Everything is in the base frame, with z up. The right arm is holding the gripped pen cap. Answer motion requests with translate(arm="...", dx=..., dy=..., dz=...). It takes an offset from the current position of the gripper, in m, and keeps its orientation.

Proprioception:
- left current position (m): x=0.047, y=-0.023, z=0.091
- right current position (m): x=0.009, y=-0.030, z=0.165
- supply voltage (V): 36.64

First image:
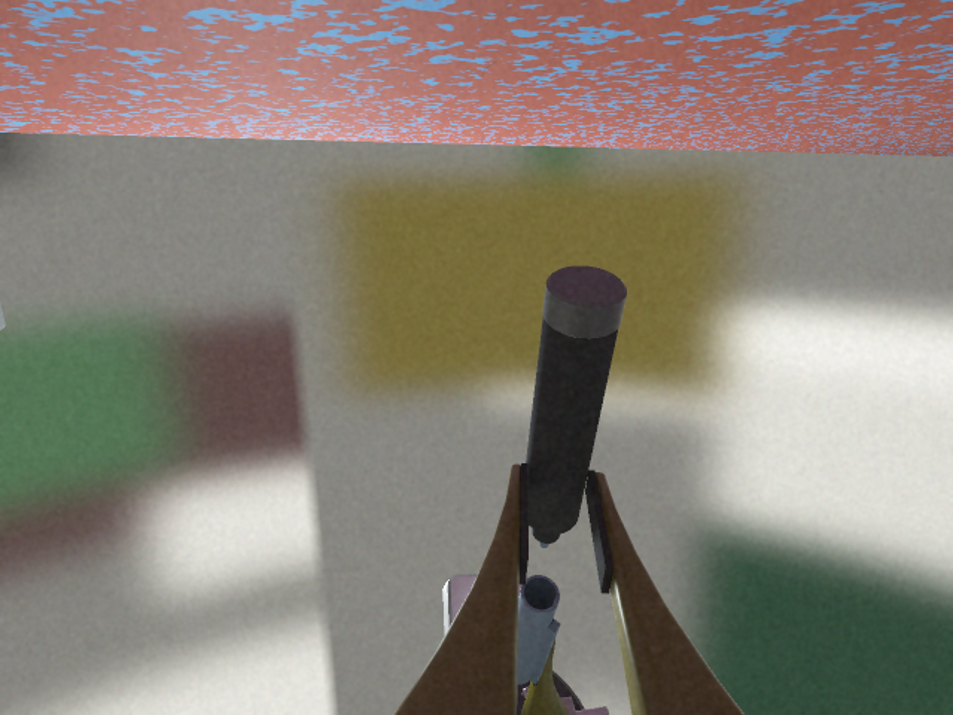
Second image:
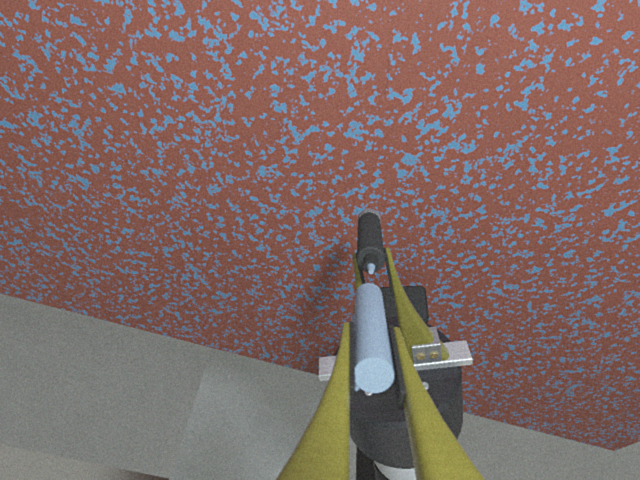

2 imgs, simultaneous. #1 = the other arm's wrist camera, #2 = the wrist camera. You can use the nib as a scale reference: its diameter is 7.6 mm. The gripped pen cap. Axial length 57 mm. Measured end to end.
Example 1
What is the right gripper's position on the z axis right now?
0.165
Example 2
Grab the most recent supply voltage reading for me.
36.64 V
